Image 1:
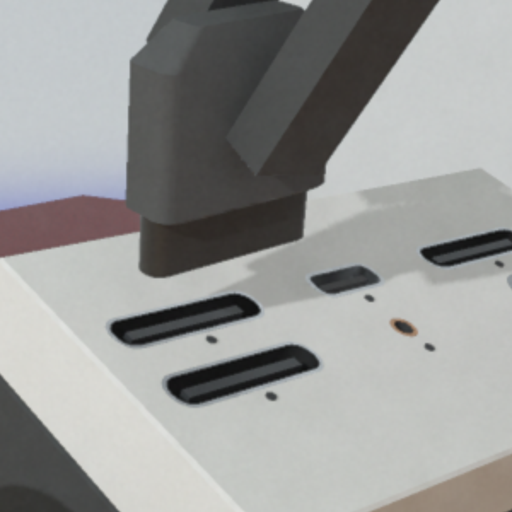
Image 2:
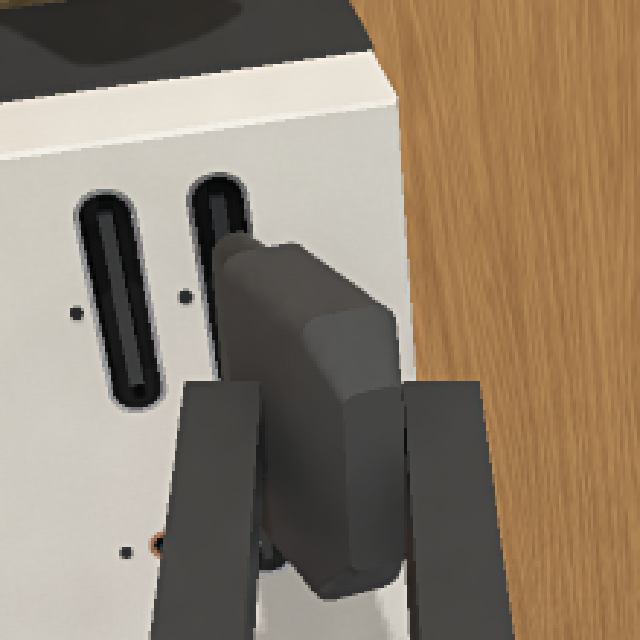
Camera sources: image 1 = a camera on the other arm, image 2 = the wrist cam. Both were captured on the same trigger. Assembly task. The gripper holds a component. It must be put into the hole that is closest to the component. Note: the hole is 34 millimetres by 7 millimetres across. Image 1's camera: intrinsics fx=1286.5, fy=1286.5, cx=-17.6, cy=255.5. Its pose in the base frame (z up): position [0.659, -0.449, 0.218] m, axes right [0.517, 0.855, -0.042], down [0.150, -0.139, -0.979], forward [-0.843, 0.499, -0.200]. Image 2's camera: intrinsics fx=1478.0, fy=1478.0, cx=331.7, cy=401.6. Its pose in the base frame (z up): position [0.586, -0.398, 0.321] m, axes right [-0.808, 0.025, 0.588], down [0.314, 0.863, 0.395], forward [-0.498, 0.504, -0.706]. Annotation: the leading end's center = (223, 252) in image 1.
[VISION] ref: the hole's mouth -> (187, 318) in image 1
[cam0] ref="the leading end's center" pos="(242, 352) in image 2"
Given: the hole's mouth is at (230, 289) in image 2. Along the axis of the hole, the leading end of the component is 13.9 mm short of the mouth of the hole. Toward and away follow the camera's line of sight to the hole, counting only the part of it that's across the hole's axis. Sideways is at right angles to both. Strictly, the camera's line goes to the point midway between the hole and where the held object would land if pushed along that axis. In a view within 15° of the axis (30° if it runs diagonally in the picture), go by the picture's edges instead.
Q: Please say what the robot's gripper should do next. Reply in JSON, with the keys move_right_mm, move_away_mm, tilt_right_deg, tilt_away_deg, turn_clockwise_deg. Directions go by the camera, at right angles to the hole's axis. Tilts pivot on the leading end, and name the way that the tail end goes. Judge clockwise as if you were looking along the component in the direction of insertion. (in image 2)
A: {"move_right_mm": 0.1, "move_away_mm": -2.2, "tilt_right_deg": -16, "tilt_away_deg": 6, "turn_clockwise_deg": -5}
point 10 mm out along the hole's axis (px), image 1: (206, 272)
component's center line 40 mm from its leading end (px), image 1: (238, 20)
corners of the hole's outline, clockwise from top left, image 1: (102, 323), (241, 290), (267, 313), (127, 349)
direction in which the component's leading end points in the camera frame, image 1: [0.02, 0.91, 0.42]
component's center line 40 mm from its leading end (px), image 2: (371, 476)
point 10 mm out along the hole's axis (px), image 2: (237, 323)
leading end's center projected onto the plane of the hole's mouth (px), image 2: (232, 303)
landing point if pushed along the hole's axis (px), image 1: (196, 316)
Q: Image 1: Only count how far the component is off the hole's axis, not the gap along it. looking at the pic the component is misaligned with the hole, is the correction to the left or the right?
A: to the left
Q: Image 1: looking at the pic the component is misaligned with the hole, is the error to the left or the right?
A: to the right
